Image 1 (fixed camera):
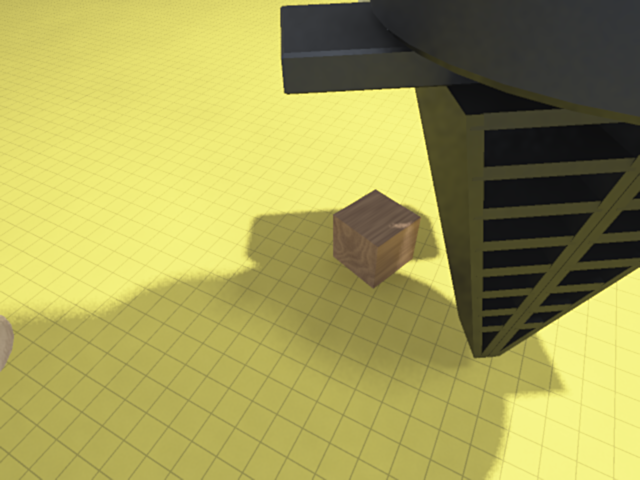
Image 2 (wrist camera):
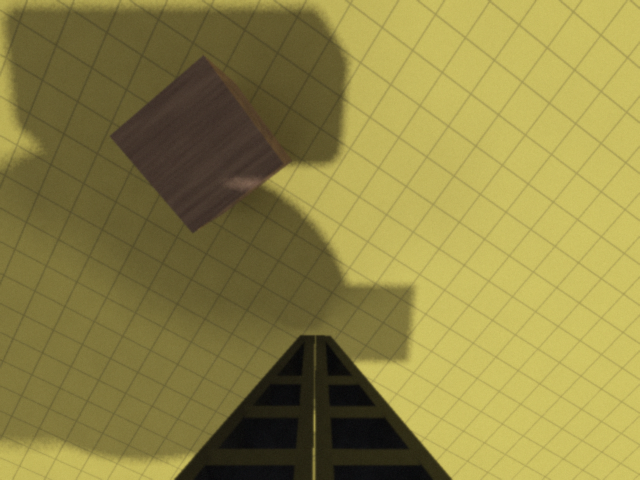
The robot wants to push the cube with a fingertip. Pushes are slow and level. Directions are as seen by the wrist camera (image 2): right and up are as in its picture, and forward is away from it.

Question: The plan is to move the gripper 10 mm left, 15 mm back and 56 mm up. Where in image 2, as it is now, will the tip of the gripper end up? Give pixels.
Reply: (269, 141)

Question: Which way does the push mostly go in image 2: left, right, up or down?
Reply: up

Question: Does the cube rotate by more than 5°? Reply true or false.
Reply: true

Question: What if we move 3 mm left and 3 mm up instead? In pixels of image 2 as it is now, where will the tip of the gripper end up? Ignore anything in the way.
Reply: (305, 348)
